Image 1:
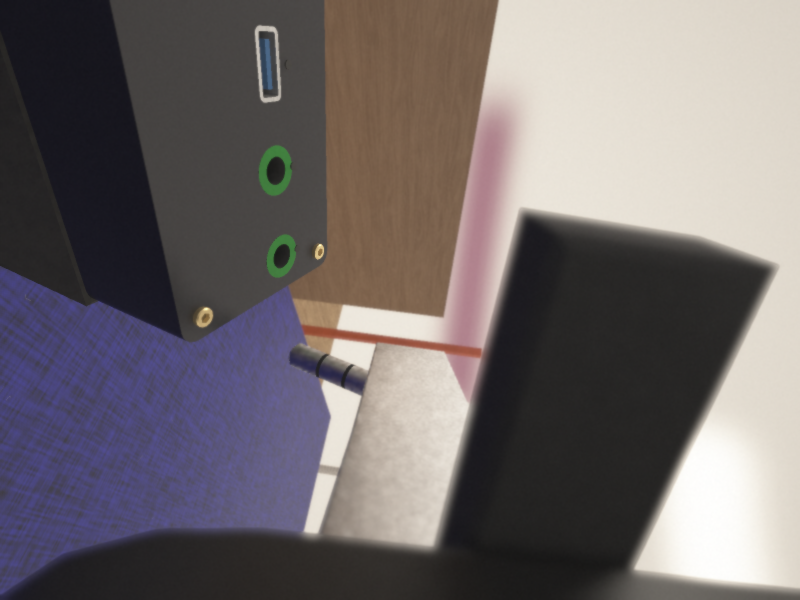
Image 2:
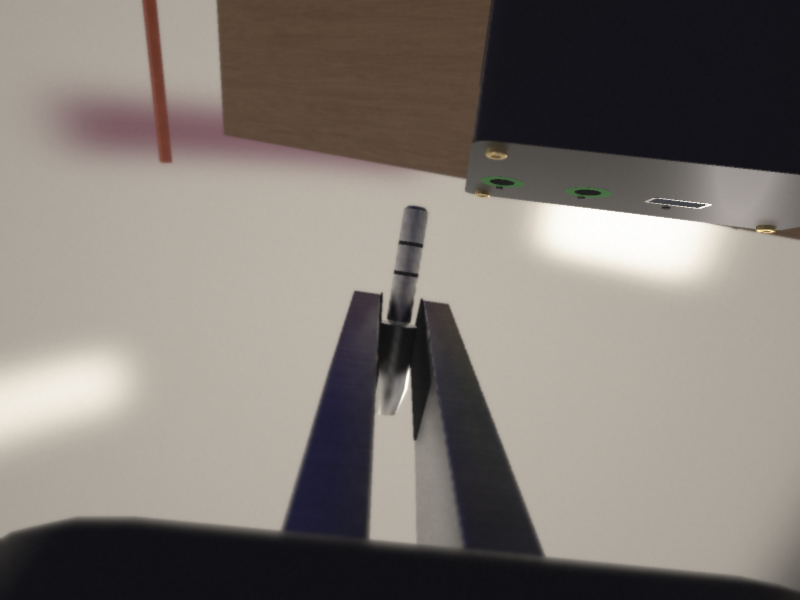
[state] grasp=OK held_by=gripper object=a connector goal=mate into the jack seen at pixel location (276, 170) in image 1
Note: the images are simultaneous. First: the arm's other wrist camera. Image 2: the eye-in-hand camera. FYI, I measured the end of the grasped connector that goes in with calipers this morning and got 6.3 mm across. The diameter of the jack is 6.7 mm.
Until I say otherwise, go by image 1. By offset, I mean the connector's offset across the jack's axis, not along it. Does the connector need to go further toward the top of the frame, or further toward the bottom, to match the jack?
Further toward the top
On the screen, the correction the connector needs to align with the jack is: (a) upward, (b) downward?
(a) upward
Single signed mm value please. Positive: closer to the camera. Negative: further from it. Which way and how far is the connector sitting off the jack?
-15
